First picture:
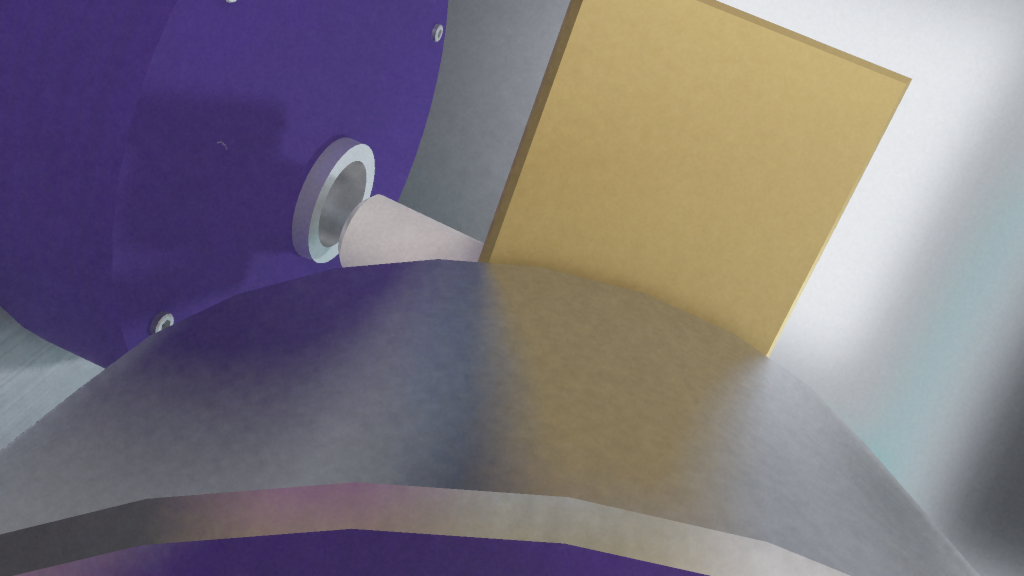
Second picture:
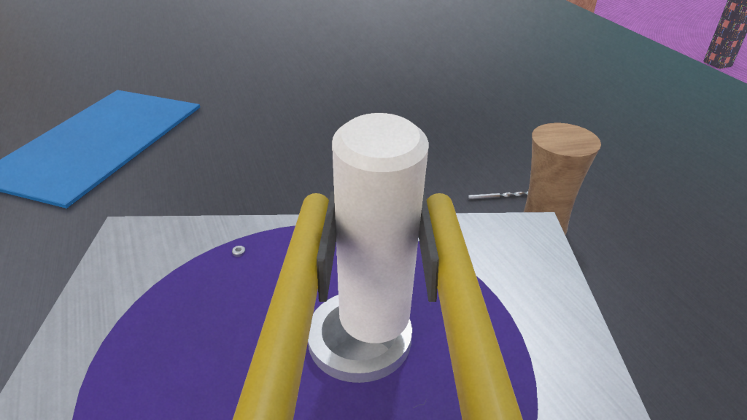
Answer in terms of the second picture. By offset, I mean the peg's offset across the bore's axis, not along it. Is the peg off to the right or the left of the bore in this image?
The right
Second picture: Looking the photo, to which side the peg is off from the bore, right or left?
Right
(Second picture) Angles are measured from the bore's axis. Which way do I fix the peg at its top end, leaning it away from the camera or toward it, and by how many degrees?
Away from the camera, 5.1°
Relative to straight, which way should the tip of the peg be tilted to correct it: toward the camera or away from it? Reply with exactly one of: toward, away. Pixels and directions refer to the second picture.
toward
